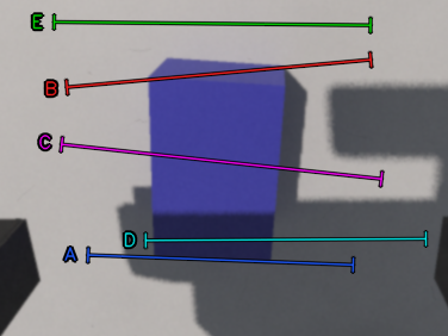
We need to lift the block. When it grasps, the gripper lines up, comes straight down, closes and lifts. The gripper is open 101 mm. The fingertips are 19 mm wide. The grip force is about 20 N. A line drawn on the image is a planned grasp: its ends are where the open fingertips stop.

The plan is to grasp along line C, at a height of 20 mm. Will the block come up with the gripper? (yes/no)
yes
